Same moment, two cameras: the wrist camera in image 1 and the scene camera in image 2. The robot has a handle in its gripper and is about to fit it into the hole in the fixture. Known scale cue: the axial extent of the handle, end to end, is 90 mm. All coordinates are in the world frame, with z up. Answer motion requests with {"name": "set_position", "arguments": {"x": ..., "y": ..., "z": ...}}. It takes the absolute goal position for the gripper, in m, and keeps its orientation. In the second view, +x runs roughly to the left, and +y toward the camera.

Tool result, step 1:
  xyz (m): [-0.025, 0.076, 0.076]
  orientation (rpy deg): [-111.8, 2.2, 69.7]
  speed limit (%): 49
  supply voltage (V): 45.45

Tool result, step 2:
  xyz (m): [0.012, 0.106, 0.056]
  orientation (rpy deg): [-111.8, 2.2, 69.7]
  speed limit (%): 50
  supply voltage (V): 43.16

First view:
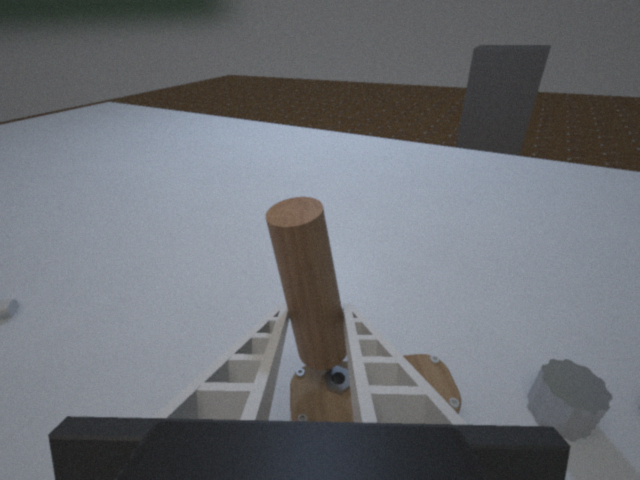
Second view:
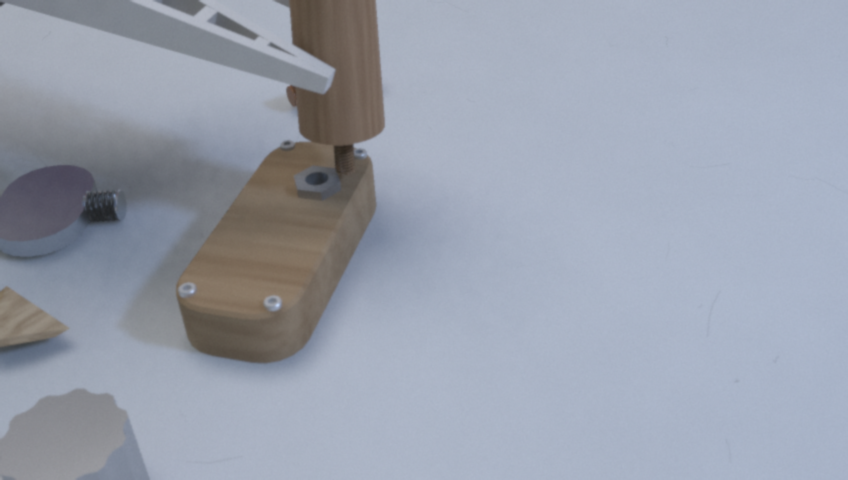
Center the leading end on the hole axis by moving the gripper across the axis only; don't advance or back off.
{"name": "set_position", "arguments": {"x": 0.020, "y": 0.109, "z": 0.056}}
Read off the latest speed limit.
50%
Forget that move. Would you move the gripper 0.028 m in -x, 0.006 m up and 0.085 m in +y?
{"name": "set_position", "arguments": {"x": -0.016, "y": 0.191, "z": 0.062}}
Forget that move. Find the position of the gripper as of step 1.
[-0.025, 0.076, 0.076]
